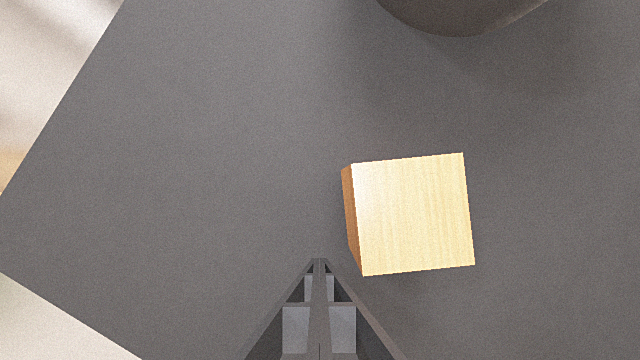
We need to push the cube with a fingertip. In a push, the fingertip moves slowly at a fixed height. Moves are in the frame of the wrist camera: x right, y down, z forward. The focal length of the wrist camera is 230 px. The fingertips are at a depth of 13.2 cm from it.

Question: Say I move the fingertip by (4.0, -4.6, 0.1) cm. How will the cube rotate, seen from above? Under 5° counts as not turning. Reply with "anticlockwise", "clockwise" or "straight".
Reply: clockwise
